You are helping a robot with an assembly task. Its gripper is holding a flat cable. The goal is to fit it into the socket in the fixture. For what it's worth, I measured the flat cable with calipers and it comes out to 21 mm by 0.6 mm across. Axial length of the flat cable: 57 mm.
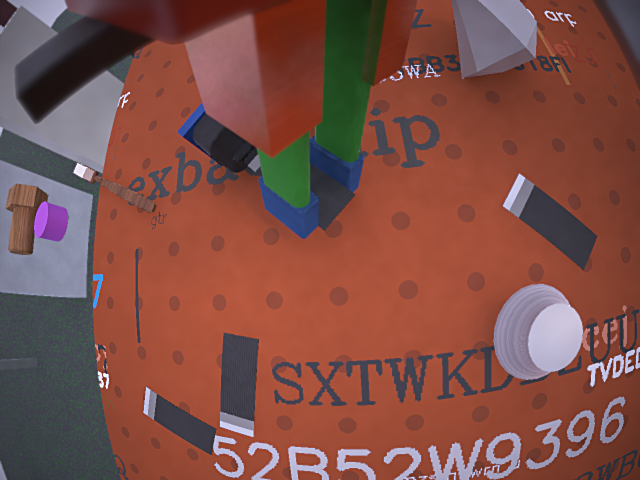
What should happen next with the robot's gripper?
It's lined up and straight, so push it straight in.
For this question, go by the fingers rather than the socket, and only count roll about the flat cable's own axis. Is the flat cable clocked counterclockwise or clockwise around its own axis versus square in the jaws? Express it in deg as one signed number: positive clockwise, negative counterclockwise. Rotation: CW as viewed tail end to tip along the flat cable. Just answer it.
-22
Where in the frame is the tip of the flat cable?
(256, 146)
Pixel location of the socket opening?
(255, 145)
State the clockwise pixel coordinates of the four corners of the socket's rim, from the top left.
(269, 128), (270, 129), (242, 161), (240, 160)
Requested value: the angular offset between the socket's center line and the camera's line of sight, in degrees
52°
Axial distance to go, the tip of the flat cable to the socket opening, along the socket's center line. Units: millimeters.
1.4 mm
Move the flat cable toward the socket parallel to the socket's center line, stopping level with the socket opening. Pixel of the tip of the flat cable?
(255, 145)
